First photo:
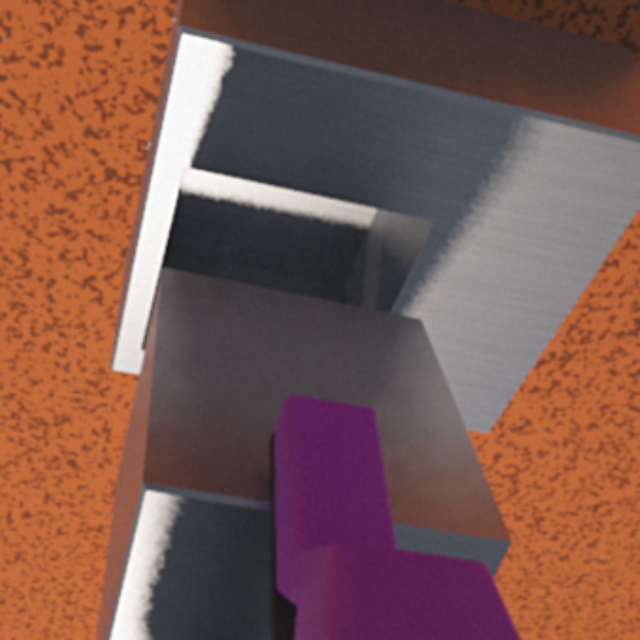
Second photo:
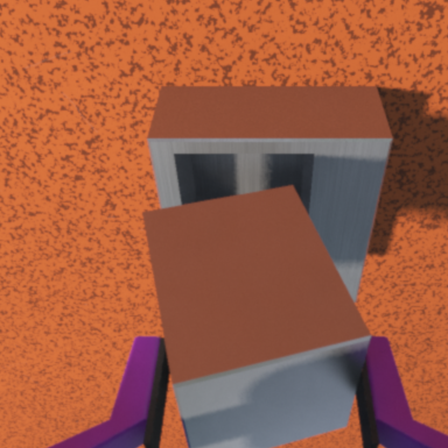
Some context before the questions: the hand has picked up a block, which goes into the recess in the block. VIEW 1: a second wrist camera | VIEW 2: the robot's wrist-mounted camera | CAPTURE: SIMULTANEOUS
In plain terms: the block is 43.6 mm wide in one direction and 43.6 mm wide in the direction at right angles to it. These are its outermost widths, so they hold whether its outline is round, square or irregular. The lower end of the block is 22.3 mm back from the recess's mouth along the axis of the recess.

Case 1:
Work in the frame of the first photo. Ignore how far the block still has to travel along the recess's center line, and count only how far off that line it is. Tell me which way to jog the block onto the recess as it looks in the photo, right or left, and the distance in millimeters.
Right, 2.9 millimeters
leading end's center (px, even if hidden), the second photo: [223, 250]
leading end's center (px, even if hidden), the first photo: [262, 401]
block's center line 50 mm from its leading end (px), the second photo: [267, 388]
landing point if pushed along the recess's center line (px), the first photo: [262, 313]
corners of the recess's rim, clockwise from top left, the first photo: [182, 167], [434, 221], [353, 387], [139, 350]
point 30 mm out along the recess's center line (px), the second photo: [243, 271]
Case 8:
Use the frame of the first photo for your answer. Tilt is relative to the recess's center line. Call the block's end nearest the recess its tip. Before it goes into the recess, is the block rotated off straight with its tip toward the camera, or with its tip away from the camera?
It's rotated with its tip away from the camera.
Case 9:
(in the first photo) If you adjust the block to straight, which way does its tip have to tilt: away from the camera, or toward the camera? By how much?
Toward the camera, 15 degrees
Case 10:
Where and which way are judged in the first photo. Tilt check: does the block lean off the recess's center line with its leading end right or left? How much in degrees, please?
left, 3 degrees
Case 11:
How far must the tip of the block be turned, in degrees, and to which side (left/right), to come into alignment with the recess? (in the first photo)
3 degrees, right
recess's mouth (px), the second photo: [245, 206]
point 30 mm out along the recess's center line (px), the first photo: [279, 413]
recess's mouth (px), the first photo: [277, 289]
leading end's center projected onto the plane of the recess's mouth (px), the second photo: [226, 203]
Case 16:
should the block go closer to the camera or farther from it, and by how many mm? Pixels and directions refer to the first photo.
closer to the camera, 5.9 mm
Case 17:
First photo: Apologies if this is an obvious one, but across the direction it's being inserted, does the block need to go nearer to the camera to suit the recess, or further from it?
nearer
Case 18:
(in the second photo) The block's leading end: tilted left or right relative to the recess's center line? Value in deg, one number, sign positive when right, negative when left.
-16
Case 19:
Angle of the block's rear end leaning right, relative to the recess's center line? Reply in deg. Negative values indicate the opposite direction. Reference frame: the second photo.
+16
